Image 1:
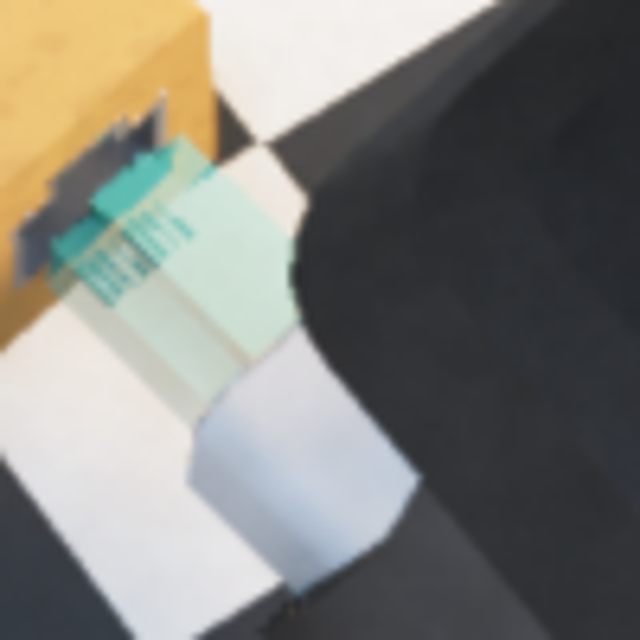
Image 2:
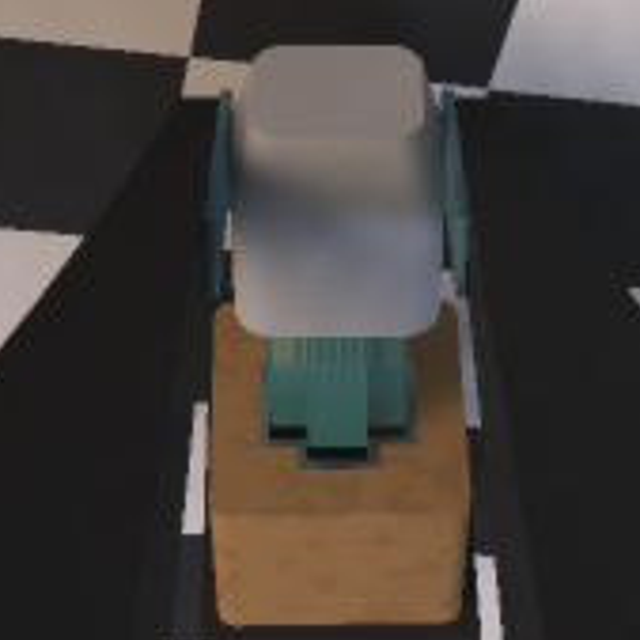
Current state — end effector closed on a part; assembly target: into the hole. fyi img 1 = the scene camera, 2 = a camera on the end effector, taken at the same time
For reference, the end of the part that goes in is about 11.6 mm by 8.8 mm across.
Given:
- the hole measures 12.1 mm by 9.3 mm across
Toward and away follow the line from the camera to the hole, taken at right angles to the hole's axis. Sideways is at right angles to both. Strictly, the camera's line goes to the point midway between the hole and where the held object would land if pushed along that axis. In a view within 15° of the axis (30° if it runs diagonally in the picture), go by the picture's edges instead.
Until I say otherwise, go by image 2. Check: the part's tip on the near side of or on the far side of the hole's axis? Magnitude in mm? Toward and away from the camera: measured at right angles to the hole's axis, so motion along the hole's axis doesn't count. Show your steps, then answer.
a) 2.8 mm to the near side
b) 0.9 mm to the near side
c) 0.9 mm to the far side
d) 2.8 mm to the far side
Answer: Image 2: tip at (338, 397), hole at (337, 402)
Image 1: tip at (112, 208), hole at (89, 194)
Let g be the gap along the axis, d the offset away from image 2's camera, and s the offset to the right in image 2
s ≈ 0.0 mm
In image 2 it looks 0.4 mm out along the axis: 0.54 g + 0.84 d = 0.4
In image 1 it looks 1.7 mm out along the axis: 0.94 g + 0.33 d - 0.12 s = 1.7
Solving: g = 2.1 mm, d = -0.9 mm
So: b
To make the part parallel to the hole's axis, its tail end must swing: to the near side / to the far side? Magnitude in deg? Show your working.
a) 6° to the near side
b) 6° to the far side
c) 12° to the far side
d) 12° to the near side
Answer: Tip at (338, 397)
30 mm back along its center line: (336, 148)
If it were straight, that would be at (337, 179)
The difference has a component of 32.5 px to the far side
At about 10.06 px/mm, that's 32.5 / 10.06 = 3.2 mm
Its tail end leans asin(3.2 / 30) = 6° that way, so its tip points to the near side
So: a
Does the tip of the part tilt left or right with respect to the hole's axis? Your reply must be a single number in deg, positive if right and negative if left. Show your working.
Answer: Tip at (338, 397)
30 mm back along its center line: (336, 148)
If it were straight, that would be at (337, 179)
The difference has a component of 0.7 px left
At about 12.88 px/mm, that's 0.7 / 12.88 = 0.1 mm
Its tail end leans asin(0.1 / 30) = 0° that way
So: 0
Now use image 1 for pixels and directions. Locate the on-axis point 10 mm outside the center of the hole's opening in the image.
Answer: (199, 294)
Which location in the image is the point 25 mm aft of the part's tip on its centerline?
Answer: (390, 480)
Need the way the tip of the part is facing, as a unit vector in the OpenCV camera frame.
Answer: [-0.69, -0.63, 0.35]
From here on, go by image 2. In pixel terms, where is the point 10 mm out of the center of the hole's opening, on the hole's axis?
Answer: (337, 336)
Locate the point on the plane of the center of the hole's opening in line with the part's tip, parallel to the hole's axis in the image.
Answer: (338, 410)
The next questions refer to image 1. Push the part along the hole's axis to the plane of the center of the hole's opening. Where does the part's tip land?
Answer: (89, 187)
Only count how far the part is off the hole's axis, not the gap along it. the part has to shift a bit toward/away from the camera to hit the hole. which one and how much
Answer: away, 0.8 mm
